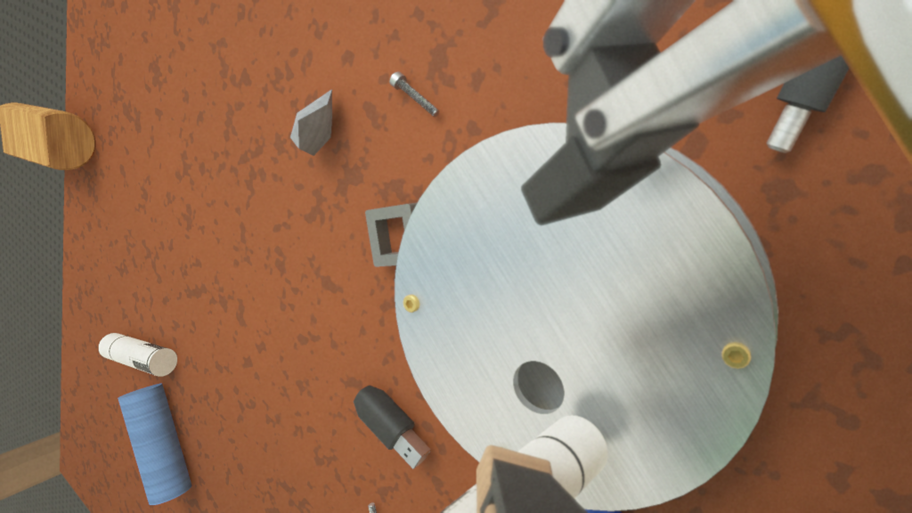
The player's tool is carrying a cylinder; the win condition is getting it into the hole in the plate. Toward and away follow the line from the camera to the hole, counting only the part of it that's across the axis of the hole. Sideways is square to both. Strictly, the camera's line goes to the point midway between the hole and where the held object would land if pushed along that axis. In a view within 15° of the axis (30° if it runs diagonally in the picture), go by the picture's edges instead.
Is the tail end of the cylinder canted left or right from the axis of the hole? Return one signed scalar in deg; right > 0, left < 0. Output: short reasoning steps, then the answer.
Leading end at [579, 445]
10 mm back along its center line: [560, 461]
If it were straight, that would be at [565, 463]
The difference has a component of 4.5 px left
At about 4.27 px/mm, that's 4.5 / 4.27 = 1.1 mm
Its tail end leans asin(1.1 / 10) = 6° that way, so its leading end points right
Answer: -6
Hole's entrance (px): [538, 387]
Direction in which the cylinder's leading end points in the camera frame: [0.64, -0.14, 0.76]
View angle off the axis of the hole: 34°
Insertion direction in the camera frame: [0.54, -0.17, 0.82]
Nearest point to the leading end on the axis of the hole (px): [524, 399]
